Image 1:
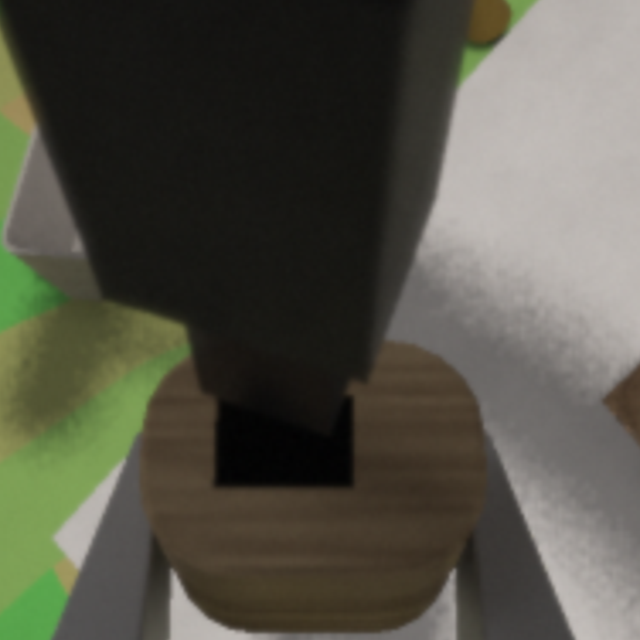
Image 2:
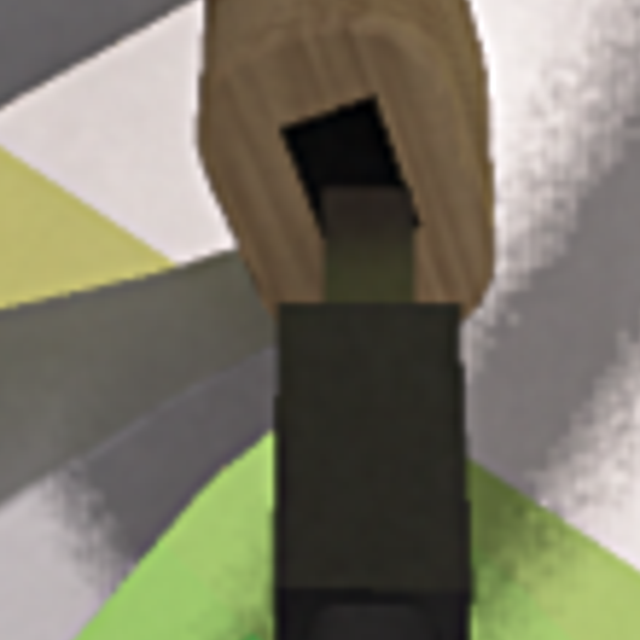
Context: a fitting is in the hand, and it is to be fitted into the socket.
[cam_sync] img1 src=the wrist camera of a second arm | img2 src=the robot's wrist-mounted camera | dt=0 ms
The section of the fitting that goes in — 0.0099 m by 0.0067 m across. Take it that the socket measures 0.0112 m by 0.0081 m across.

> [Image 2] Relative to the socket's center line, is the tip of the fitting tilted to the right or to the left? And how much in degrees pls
0 degrees

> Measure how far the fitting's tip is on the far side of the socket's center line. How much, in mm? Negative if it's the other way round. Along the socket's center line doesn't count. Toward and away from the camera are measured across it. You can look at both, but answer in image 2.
-0.5

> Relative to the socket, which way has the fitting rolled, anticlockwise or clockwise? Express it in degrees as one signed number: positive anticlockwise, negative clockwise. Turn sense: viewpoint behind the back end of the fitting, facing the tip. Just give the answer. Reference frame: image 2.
-20
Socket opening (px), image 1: [284, 440]
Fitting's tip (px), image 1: [281, 376]
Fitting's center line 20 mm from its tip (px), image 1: [270, 217]
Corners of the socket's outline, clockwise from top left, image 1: [216, 394], [353, 394], [354, 488], [213, 488]
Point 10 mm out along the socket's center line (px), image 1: [280, 389]
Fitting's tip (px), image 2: [368, 248]
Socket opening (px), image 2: [351, 178]
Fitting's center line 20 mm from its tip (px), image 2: [369, 430]
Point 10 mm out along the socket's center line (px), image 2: [350, 261]
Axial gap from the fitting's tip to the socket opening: 9.1 mm
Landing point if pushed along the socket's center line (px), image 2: [368, 172]
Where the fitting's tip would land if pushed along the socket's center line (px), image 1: [284, 424]
